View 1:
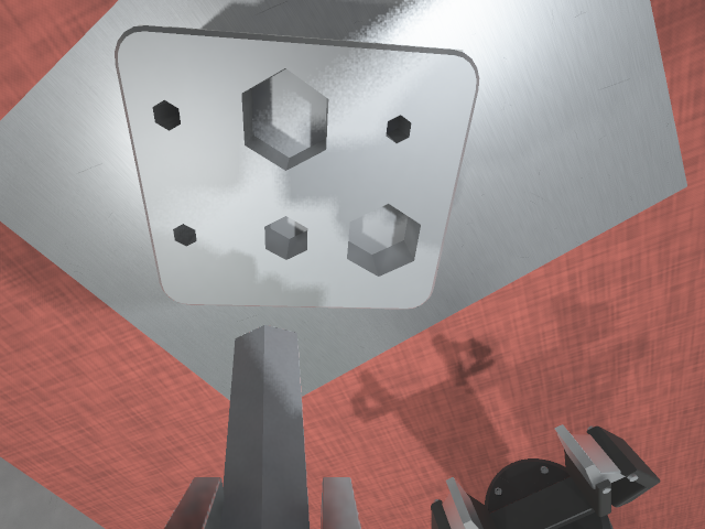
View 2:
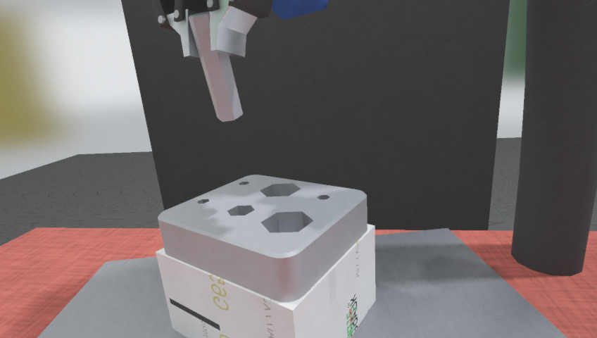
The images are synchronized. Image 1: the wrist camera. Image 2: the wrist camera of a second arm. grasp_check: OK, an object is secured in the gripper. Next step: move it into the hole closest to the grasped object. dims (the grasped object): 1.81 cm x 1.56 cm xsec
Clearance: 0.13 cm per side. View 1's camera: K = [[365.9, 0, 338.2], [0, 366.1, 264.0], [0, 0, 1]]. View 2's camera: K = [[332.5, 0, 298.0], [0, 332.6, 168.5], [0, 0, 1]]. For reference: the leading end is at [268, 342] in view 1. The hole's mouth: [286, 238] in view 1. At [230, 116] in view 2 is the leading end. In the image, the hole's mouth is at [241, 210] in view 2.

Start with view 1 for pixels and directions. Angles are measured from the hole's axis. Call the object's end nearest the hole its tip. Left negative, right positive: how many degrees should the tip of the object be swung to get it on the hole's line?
8°
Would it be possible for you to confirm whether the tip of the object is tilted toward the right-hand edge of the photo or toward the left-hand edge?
It is tilted toward the left-hand edge.
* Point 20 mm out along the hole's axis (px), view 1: [282, 260]
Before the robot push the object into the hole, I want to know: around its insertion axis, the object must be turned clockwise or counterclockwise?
Clockwise
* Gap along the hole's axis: 69 mm
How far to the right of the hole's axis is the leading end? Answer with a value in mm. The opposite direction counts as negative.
0
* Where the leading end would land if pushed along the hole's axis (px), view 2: [242, 209]
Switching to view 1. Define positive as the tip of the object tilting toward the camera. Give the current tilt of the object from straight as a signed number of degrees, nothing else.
14
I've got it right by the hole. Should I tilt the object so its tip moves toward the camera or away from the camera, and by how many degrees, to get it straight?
Tip away from the camera, 14°
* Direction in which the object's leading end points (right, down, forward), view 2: [0.14, 0.84, 0.52]
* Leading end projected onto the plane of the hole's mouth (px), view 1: [286, 235]
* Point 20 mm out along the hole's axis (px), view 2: [237, 184]
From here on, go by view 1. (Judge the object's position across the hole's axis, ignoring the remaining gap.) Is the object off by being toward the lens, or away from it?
Toward the lens, 2 mm.
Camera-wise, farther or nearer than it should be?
Nearer
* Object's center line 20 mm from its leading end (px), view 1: [267, 416]
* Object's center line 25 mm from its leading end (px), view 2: [220, 81]
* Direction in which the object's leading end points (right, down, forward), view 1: [-0.13, -0.69, 0.71]
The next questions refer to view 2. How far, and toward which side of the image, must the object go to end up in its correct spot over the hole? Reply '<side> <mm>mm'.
left 1mm
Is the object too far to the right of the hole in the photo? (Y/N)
Y
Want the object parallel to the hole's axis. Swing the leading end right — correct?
No
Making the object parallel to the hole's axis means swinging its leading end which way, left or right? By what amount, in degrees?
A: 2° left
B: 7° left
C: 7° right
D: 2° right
B
